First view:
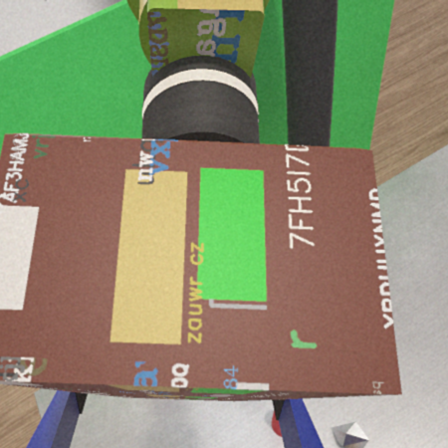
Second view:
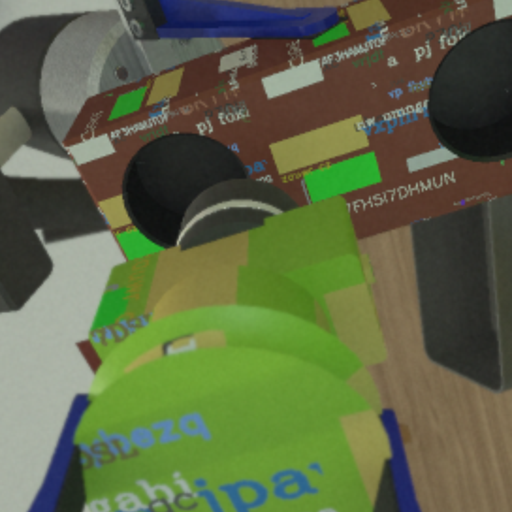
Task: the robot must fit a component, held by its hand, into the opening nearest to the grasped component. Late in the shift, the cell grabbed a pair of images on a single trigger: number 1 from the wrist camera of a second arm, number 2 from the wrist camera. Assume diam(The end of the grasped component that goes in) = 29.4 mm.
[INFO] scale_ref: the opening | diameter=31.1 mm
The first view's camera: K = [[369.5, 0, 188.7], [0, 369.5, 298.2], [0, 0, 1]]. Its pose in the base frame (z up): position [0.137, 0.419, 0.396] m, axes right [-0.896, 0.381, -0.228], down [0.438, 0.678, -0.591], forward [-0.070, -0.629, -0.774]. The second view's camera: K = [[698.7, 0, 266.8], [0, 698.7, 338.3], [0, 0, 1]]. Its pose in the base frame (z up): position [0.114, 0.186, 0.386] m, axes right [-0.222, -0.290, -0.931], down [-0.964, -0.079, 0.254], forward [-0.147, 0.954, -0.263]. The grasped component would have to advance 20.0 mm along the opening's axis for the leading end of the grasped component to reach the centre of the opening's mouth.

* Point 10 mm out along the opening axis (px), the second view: (185, 215)
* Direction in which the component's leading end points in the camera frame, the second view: [0.00, -0.58, 0.81]
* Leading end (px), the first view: (200, 171)
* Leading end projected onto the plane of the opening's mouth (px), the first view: (198, 246)
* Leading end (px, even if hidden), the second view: (244, 236)
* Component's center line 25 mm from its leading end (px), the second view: (241, 294)
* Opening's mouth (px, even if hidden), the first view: (175, 217)

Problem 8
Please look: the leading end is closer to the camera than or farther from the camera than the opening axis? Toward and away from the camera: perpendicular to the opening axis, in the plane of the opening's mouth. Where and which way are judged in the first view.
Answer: Farther

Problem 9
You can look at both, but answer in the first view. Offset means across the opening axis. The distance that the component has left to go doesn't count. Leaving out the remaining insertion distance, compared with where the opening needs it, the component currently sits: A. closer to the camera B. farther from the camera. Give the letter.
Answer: B
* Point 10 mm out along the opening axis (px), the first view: (177, 172)
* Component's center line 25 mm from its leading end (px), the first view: (199, 89)

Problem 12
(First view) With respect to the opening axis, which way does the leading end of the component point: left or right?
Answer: Right

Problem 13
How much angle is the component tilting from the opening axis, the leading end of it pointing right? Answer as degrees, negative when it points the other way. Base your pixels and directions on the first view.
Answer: +2.0
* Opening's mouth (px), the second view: (188, 196)

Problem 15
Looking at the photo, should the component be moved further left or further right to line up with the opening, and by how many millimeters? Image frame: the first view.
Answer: Further left, 5.0 mm
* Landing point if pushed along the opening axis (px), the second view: (245, 197)

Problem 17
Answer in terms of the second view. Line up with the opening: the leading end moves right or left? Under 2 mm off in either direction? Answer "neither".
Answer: Left

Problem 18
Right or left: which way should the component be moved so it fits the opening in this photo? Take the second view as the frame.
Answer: left

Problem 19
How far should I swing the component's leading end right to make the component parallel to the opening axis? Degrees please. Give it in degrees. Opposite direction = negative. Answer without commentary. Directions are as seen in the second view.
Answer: -1.0
